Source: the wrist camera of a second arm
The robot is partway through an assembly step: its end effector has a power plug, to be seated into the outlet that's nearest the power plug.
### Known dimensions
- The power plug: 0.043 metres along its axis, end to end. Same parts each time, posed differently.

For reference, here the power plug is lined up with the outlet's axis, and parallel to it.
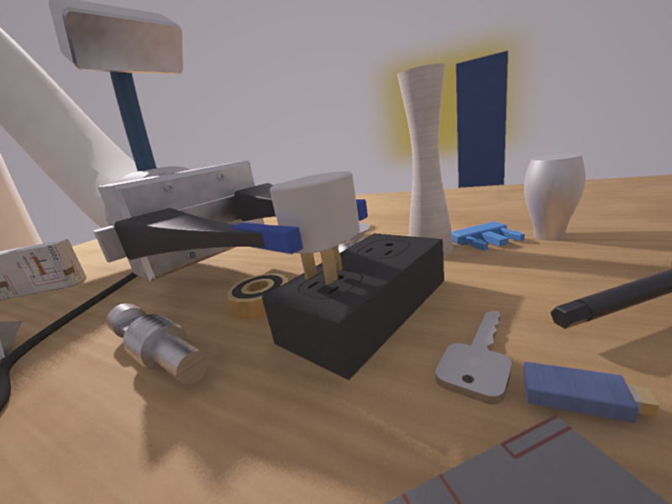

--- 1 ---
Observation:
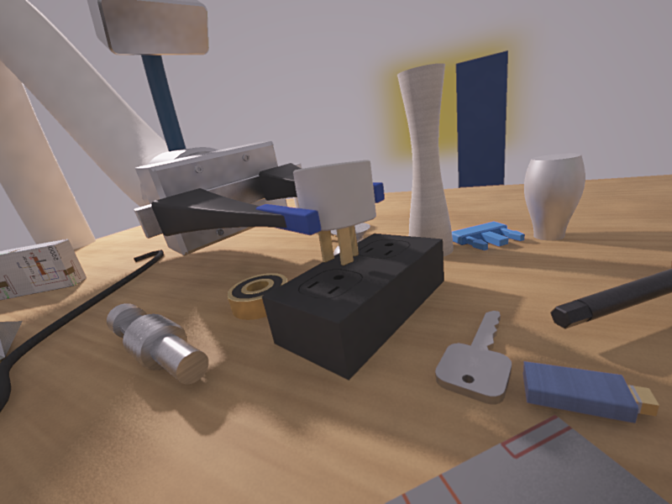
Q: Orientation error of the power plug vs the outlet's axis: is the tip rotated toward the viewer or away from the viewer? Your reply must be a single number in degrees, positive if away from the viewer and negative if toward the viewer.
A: -6
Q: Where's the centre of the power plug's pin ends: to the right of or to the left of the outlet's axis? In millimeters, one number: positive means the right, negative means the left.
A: 8.7
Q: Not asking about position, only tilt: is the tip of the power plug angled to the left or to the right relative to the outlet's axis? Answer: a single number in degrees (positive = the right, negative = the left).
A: -1
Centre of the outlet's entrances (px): [330, 282]
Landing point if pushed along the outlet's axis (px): [347, 273]
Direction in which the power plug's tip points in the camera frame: [0.14, 0.96, 0.24]

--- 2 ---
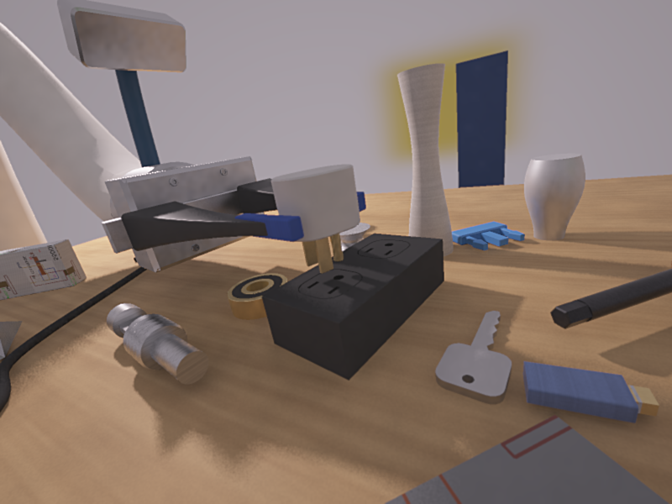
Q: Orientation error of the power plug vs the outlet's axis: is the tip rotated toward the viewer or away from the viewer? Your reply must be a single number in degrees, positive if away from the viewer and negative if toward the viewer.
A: 0
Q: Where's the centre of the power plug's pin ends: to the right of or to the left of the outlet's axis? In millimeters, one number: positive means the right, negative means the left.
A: 0.8
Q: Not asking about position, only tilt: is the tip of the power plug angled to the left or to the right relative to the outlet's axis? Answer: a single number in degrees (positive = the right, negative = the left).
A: 0
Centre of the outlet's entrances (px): [330, 282]
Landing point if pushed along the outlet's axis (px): [331, 276]
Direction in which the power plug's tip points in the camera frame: [0.16, 0.93, 0.34]

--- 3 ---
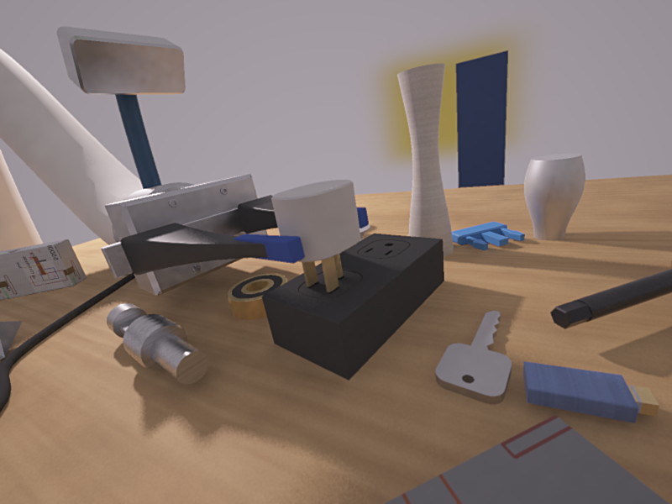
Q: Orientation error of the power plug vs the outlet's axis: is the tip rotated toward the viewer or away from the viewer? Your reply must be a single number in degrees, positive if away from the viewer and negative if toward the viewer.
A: 0
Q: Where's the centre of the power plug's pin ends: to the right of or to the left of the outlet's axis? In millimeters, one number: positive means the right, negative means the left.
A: -0.2
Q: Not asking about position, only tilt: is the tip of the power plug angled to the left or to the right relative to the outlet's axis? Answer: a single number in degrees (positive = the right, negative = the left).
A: 0
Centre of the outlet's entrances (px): [330, 282]
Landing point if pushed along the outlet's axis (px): [330, 282]
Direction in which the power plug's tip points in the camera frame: [0.16, 0.93, 0.34]
